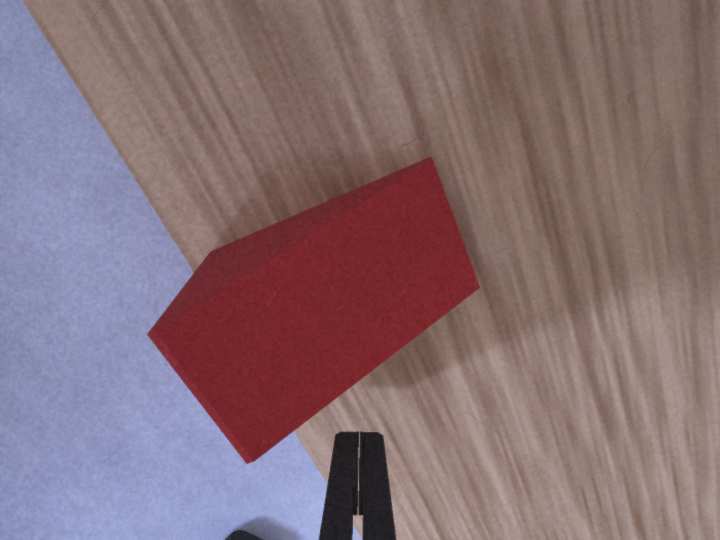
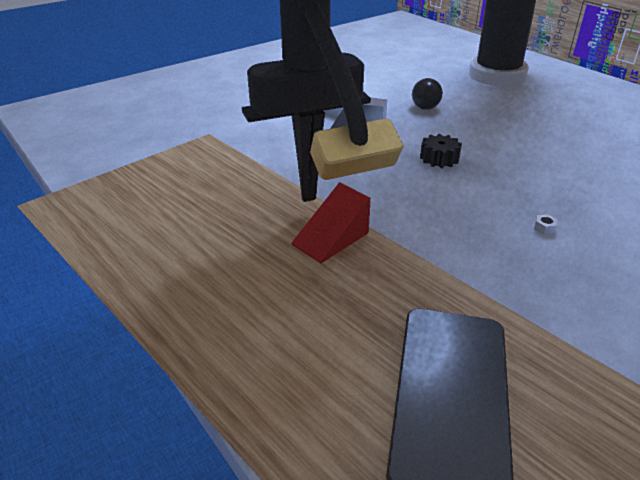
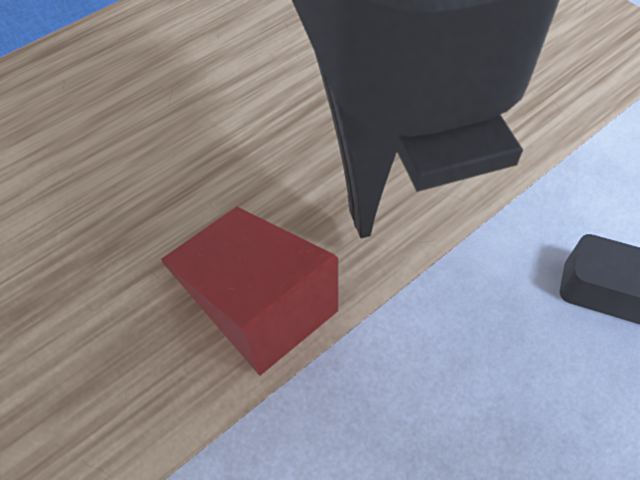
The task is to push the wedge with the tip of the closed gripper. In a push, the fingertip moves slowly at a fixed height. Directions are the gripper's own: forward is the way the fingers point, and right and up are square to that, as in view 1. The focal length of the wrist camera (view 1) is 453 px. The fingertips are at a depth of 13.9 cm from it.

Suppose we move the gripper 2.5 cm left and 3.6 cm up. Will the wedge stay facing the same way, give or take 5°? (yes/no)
no
